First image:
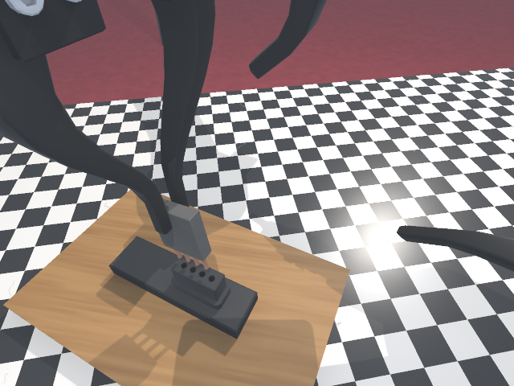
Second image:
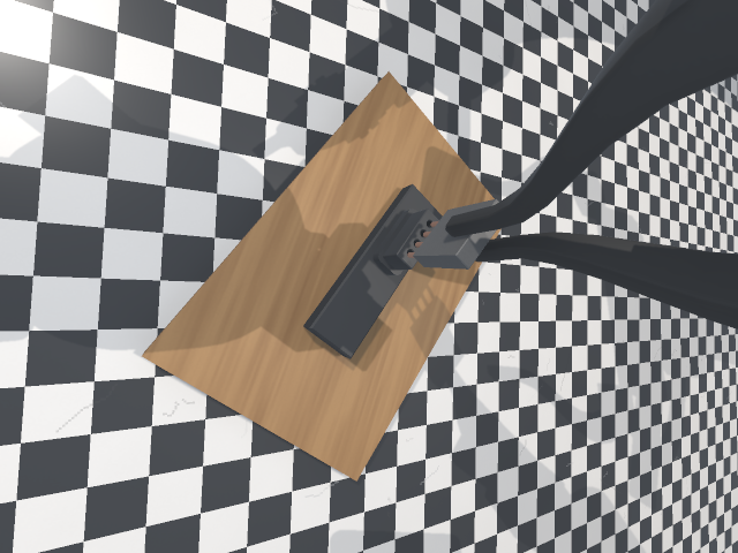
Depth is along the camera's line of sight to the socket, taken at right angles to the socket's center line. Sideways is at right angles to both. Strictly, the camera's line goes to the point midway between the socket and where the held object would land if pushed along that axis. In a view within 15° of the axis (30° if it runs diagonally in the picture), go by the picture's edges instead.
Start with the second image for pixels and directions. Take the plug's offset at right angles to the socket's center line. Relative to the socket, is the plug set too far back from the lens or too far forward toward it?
Too far forward toward the lens, 3 mm.

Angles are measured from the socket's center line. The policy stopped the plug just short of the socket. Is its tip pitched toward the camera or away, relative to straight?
Its tip is pitched away from the camera.

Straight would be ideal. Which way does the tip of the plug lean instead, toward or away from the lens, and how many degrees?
Away from the lens, 6.8°

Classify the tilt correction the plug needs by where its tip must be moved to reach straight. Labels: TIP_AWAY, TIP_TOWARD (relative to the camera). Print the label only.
TIP_TOWARD

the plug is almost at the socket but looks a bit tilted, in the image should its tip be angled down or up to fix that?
its tip should be angled down.

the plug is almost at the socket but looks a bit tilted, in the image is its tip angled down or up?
its tip is angled up.
